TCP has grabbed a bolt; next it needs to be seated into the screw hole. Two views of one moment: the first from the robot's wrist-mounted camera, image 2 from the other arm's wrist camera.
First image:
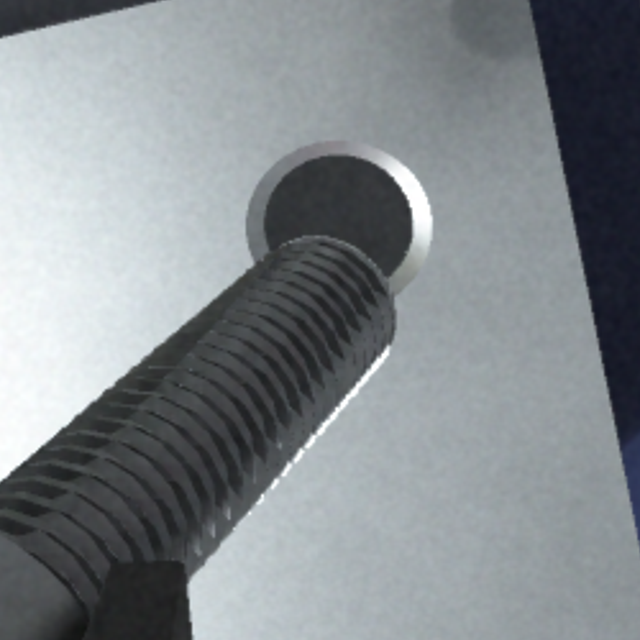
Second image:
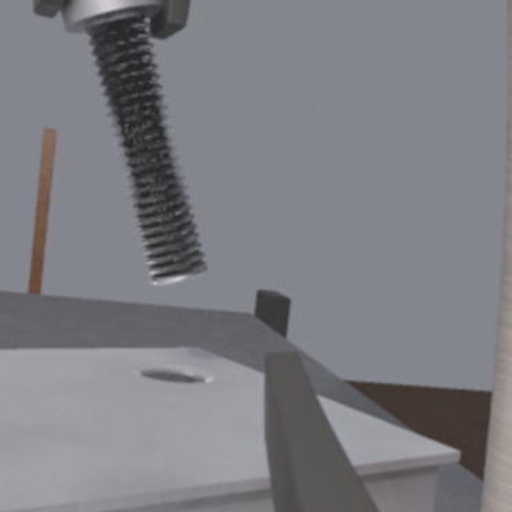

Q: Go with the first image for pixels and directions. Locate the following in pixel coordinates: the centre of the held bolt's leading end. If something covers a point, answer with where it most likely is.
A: (326, 306)
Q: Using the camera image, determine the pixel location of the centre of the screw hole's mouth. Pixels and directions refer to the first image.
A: (338, 229)
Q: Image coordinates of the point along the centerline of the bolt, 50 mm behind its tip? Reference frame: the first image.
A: (77, 552)
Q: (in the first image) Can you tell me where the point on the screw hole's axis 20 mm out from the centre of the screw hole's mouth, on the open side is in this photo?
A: (335, 299)
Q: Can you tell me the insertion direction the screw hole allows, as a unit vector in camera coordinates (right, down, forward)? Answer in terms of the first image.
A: [-0.04, -0.42, 0.91]
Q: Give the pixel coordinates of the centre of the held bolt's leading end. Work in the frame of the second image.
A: (179, 277)
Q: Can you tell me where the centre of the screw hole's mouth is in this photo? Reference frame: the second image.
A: (173, 372)
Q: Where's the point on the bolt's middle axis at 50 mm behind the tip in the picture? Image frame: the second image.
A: (131, 84)
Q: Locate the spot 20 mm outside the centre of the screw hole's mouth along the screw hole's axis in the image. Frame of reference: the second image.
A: (181, 296)
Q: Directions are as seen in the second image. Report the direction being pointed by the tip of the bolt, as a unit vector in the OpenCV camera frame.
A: [0.23, 0.96, 0.16]
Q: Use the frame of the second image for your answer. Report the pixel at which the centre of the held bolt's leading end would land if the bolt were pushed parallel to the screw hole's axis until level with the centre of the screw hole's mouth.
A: (169, 371)
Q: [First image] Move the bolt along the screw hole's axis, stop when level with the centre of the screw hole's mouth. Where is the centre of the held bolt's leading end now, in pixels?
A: (331, 218)
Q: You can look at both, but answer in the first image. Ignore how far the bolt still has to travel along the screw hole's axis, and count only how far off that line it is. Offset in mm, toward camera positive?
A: 1.3 mm
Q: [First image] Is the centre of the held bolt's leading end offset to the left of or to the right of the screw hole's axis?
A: Left
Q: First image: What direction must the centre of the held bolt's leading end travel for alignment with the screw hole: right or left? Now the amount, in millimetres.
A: Right, 0.9 mm
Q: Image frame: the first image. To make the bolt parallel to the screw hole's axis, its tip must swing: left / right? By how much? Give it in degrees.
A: Left, 21 deg
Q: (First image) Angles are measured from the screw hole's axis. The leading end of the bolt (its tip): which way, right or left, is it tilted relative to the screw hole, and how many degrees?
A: Right, 21°
